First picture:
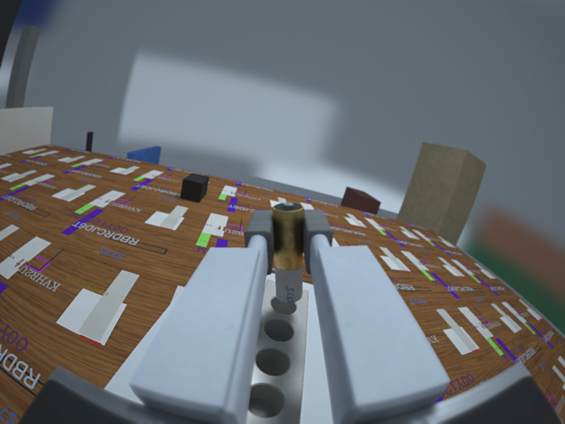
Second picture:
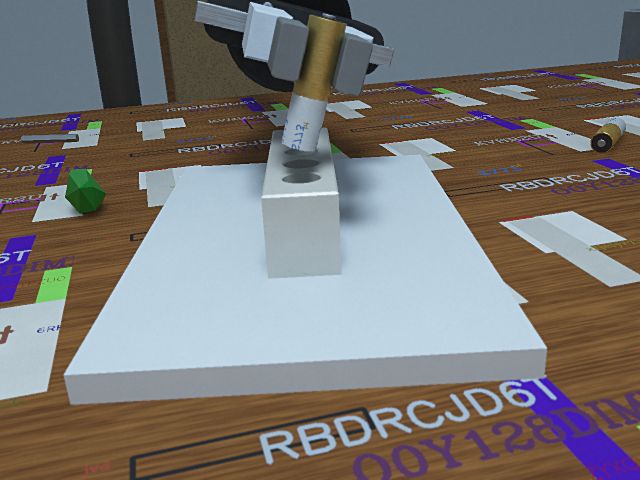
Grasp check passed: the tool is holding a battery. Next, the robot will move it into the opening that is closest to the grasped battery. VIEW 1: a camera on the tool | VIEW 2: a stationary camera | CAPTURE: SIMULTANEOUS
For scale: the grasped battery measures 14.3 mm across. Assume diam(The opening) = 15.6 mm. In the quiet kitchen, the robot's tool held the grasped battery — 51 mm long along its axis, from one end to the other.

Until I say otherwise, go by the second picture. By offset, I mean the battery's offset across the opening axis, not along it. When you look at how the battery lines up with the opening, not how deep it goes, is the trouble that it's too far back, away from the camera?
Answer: Yes
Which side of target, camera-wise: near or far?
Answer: Far.
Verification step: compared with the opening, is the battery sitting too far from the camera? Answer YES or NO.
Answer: YES
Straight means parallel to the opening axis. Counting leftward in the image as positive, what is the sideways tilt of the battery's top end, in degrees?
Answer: -16°
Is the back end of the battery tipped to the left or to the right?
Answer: right
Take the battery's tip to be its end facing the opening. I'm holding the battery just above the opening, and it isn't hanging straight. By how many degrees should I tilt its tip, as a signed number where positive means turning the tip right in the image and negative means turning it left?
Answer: 16°
